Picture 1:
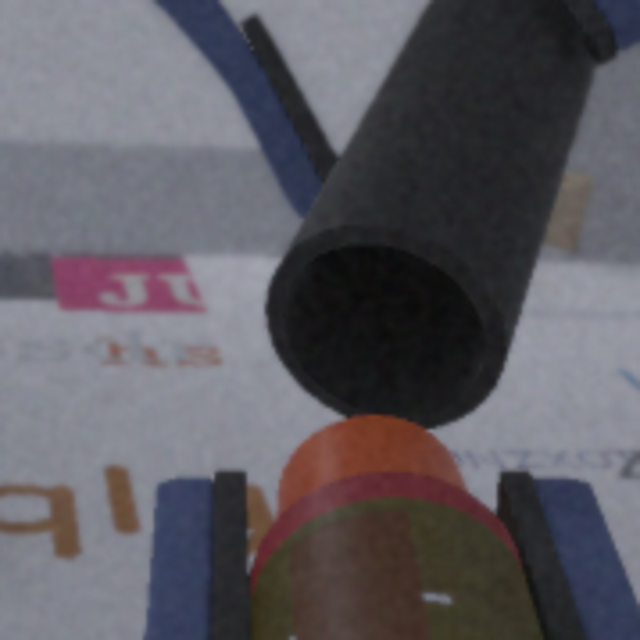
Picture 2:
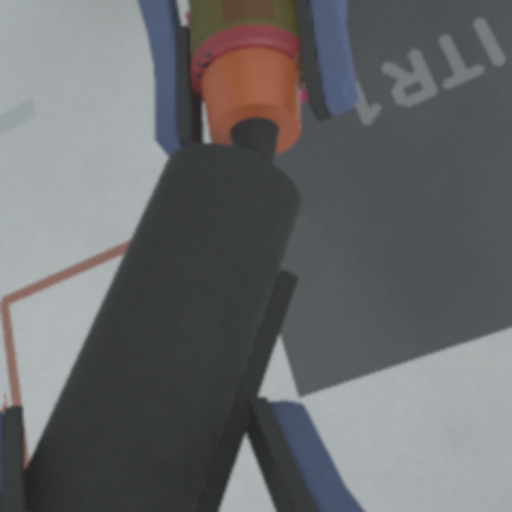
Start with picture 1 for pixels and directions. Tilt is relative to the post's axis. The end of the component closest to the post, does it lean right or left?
It leans left.

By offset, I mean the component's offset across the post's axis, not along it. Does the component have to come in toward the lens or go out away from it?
out

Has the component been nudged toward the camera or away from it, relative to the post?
Toward it

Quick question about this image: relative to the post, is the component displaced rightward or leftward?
It's displaced rightward.

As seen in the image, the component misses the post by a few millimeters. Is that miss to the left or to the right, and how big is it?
To the right, 3.3 mm

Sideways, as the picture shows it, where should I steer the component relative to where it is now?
Further left

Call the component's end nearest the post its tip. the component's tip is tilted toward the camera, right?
no

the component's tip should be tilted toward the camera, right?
yes

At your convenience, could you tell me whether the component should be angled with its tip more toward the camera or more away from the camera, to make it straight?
Toward
